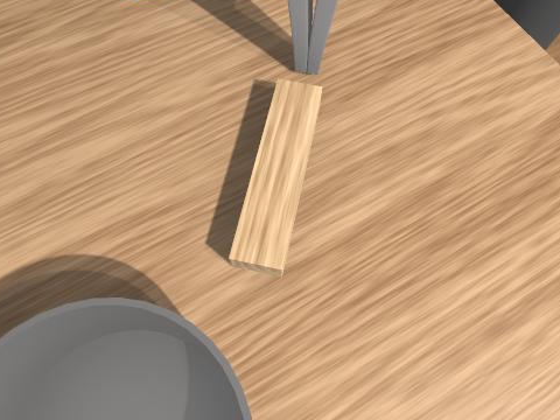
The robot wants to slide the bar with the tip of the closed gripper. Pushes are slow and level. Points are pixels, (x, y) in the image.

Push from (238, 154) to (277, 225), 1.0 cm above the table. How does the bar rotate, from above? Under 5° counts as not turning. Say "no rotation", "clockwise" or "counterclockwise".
counterclockwise
